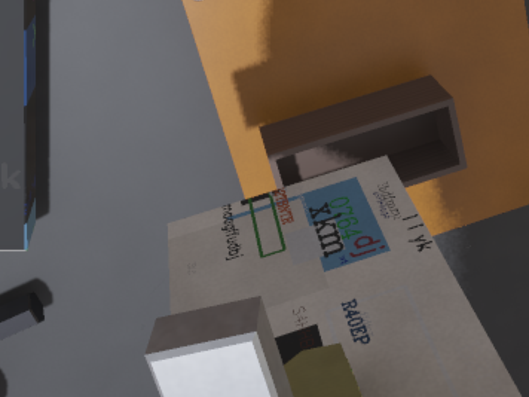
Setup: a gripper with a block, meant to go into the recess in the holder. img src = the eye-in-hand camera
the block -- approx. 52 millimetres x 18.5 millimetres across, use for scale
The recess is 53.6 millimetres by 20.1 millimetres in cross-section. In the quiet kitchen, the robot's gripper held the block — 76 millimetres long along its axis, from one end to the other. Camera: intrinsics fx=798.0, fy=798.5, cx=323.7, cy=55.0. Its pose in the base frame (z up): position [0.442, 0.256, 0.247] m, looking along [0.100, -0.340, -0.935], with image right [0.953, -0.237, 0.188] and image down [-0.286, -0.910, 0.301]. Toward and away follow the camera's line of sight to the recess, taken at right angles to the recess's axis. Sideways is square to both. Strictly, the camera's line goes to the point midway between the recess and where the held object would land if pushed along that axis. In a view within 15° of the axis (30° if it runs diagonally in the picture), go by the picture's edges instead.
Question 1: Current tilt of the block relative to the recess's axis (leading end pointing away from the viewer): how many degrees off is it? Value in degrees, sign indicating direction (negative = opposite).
-3.9
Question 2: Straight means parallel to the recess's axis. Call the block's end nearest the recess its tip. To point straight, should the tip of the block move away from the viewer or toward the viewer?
away
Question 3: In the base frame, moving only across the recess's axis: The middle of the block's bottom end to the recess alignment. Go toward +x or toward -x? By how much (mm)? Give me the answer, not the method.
28.3 mm +x
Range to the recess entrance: 24.0 cm
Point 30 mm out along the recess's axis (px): [397, 210]
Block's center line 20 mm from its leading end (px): [303, 274]
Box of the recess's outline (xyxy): [275, 106, 460, 218]
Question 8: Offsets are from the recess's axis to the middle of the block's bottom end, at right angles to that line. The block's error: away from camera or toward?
Toward the camera.
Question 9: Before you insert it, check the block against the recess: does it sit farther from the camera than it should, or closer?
Closer
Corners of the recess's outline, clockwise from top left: [275, 159], [448, 106], [460, 164], [292, 218]
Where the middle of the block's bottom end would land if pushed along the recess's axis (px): [264, 141]
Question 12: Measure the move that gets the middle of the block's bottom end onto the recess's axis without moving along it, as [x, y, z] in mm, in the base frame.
[28.3, -16.8, 0.0]
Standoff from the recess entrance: 46.6 mm
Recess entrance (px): [370, 162]
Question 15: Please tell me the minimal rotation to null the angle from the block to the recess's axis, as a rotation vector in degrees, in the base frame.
[-4, 0, 0]
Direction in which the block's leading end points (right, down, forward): [-0.20, -0.37, 0.91]
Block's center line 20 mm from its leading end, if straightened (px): [302, 268]
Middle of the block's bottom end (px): [288, 221]
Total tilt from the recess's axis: 4.0°
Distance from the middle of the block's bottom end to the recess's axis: 32.9 mm
